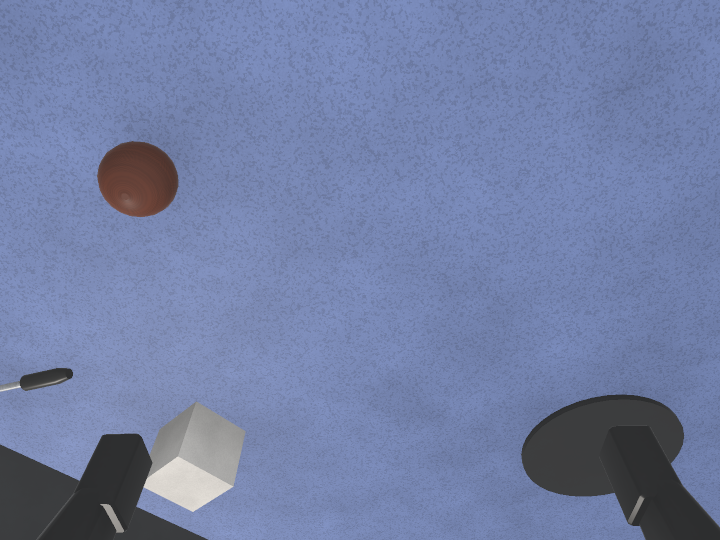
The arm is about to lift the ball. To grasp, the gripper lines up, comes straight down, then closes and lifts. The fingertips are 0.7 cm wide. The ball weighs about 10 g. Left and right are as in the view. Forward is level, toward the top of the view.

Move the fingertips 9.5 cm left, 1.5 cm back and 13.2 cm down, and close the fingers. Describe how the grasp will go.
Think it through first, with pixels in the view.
Open fingertips: (39, 209) and (254, 204)
Their height above the table: 2.3 cm
Way in: clear.
The fingers overlap it by 0.8 cm from their tips.
They meet a corner or a slope.
That's too steep for friction to hold.
Answer: It slips out of the fingers as they lift.
